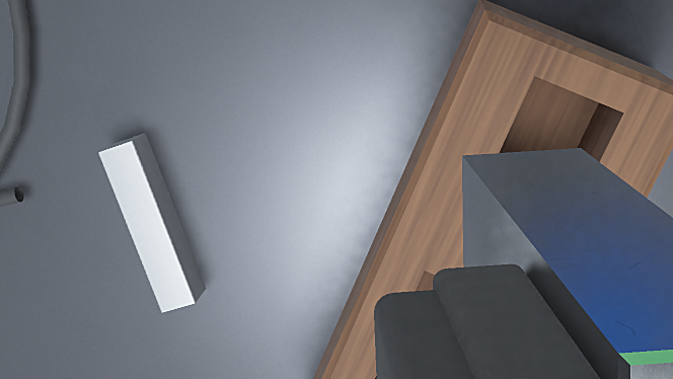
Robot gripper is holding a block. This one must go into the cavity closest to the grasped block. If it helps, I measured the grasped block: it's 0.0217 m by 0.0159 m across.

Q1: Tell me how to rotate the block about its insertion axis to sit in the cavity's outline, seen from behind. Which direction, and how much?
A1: Clockwise, 24 degrees

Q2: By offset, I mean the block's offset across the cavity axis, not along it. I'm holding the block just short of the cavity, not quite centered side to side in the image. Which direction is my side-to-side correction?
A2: Rightward.

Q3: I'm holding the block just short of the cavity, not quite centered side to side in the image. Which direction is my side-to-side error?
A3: Leftward.

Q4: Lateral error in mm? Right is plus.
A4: -11.7 mm

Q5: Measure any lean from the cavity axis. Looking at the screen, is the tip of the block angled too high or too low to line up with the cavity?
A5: Too high

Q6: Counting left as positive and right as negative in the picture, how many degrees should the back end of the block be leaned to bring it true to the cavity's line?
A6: 12°

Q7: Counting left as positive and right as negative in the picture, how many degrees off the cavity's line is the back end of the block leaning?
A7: -12°

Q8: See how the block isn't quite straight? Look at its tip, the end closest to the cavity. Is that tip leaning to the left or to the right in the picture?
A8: Left

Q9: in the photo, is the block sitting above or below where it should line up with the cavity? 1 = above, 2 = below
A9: 1
